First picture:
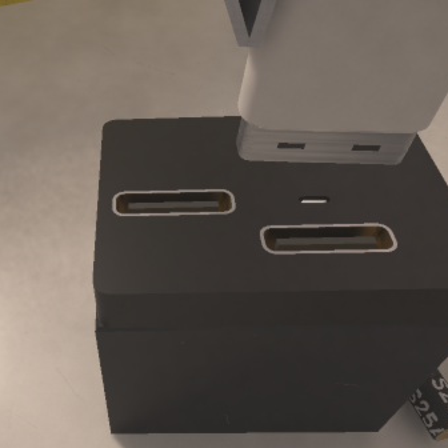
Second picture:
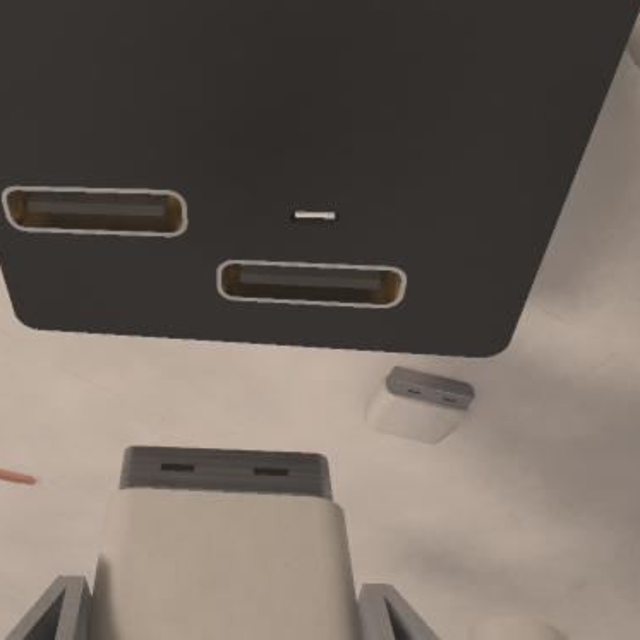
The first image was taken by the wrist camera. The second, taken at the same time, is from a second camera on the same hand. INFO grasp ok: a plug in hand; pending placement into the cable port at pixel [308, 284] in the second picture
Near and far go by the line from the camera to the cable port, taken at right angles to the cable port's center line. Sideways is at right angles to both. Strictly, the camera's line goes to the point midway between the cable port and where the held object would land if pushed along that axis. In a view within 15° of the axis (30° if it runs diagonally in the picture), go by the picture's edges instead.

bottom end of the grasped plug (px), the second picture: x=224, y=462
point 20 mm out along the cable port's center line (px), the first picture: x=353, y=174
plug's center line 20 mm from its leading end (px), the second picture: x=222, y=599

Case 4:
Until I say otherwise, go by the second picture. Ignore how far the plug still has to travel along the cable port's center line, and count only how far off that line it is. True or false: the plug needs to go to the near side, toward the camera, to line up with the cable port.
True

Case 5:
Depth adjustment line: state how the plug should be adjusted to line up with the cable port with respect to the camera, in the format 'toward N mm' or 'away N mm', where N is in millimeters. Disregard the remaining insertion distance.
toward 8.5 mm
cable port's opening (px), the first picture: x=327, y=238
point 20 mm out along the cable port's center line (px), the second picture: x=312, y=369
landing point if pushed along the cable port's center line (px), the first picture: x=281, y=264
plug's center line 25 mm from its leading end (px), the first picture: x=371, y=10

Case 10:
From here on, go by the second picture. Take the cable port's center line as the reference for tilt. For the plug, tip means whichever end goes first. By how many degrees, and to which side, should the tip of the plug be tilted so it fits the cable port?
3° to the right
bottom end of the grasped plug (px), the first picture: x=317, y=151

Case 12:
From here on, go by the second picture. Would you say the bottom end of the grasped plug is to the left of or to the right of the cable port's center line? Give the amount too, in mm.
left, 13.5 mm

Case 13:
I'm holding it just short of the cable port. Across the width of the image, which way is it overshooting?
To the left.
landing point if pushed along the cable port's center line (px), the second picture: x=236, y=313

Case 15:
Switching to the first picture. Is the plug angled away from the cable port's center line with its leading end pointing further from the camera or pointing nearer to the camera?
nearer

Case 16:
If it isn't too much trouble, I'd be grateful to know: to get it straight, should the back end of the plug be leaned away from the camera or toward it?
Toward

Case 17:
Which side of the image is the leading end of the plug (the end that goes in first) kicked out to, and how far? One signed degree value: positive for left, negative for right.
3°

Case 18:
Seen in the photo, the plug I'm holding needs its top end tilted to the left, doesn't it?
Yes

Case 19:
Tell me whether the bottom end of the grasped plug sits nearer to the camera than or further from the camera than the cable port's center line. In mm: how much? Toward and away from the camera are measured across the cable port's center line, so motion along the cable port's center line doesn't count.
nearer, 13.6 mm
